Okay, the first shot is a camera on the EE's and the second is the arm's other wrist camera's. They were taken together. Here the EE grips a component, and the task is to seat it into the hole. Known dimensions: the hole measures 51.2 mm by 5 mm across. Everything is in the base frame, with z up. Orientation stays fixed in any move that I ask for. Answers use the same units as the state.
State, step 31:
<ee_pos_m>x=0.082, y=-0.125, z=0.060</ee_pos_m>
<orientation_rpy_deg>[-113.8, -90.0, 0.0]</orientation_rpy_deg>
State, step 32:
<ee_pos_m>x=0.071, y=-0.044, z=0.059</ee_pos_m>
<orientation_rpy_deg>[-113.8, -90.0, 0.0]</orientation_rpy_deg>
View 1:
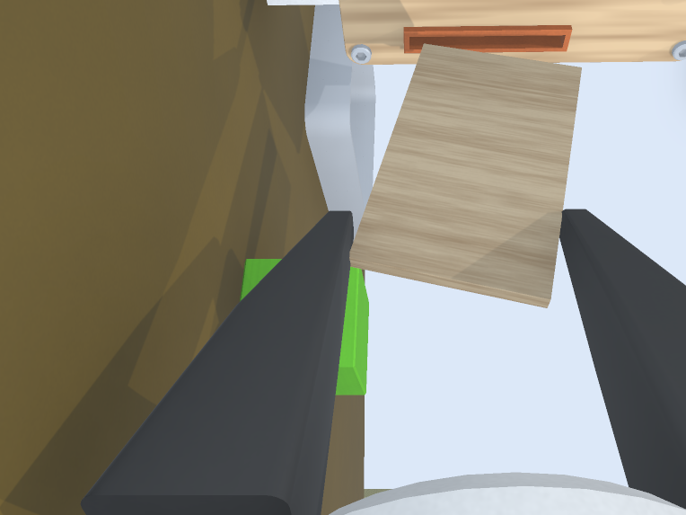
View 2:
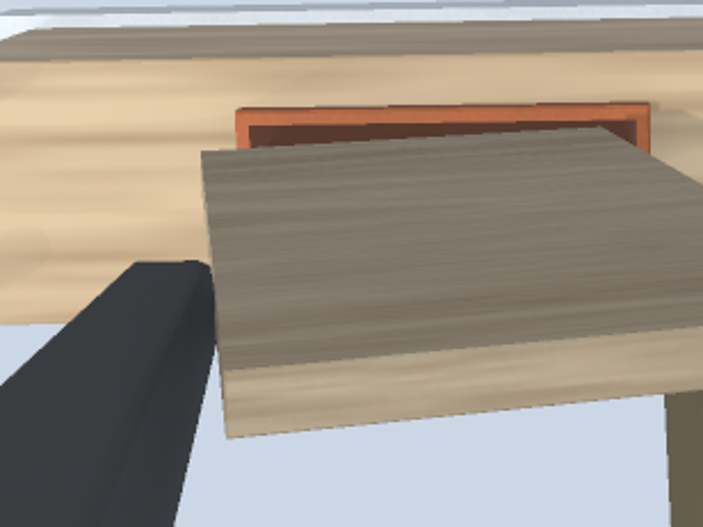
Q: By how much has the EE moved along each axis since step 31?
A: x=-0.011, y=0.081, z=-0.001
